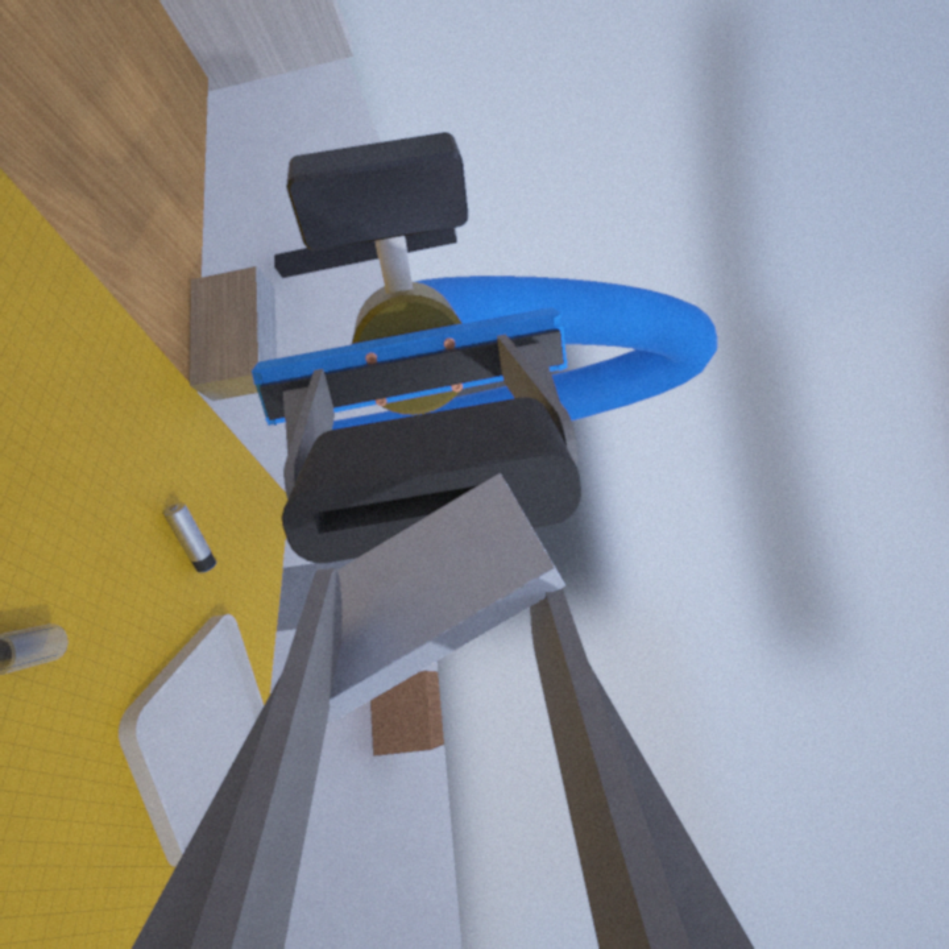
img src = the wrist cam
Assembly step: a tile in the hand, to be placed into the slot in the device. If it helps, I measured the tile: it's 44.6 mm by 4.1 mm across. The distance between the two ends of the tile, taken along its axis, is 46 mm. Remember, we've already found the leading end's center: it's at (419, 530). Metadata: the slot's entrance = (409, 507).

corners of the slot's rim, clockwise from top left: (312, 513), (502, 481), (505, 502), (318, 533)
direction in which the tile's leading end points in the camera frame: [-0.15, -0.33, 0.93]
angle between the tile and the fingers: 7°
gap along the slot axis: 12.1 mm
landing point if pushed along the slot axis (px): (420, 506)

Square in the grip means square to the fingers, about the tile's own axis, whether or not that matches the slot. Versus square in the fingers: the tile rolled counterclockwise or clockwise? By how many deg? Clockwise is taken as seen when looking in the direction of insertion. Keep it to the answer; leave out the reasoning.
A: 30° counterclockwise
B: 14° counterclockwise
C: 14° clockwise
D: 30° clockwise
A

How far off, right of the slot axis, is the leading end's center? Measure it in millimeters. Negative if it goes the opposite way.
+2.5

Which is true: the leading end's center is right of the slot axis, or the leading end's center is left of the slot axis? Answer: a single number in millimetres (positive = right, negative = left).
+2.5

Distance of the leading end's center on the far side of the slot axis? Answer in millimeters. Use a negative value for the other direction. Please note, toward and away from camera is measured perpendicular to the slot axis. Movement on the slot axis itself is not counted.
-0.5

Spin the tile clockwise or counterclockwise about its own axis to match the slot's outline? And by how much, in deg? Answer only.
clockwise, 20°

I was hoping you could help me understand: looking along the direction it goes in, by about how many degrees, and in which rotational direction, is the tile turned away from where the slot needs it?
20° counterclockwise

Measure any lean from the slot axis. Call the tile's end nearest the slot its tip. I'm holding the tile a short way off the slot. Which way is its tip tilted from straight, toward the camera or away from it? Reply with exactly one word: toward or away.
away

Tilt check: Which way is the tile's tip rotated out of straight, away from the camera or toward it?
The tip is rotated 5° away from the camera.

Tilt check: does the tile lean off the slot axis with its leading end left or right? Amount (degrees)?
left, 5°

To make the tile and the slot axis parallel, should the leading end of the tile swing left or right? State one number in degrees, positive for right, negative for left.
+5
